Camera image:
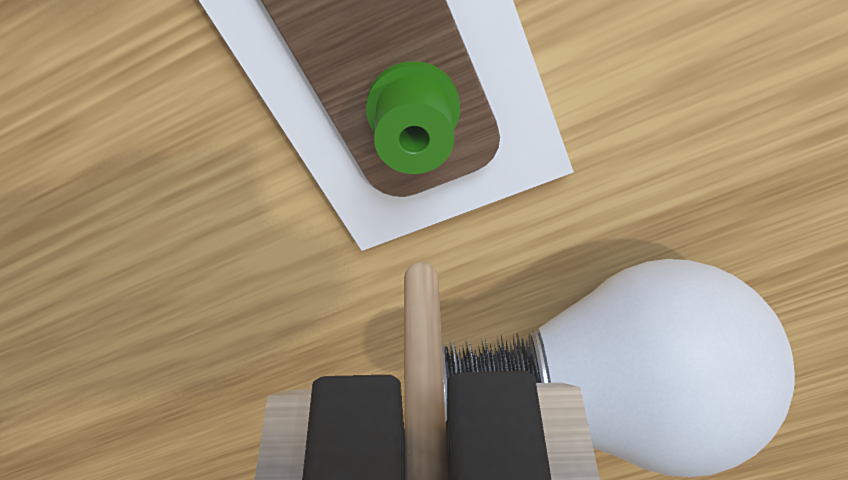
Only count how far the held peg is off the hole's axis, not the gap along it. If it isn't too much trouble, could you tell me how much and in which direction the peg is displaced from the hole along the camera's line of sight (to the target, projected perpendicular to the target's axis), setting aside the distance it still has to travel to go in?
2.8 mm toward the camera
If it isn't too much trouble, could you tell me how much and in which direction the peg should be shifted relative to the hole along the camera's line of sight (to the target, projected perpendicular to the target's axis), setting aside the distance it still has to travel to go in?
2.8 mm away from the camera
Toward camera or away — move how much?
2.8 mm away from the camera.
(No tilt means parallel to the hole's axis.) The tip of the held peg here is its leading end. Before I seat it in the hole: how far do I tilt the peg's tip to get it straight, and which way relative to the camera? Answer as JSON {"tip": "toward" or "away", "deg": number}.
{"tip": "away", "deg": 9}
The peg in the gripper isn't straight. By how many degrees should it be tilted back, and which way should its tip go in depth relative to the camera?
9°, tip away from the camera
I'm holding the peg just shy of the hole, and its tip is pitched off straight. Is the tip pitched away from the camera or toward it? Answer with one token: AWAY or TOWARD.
TOWARD
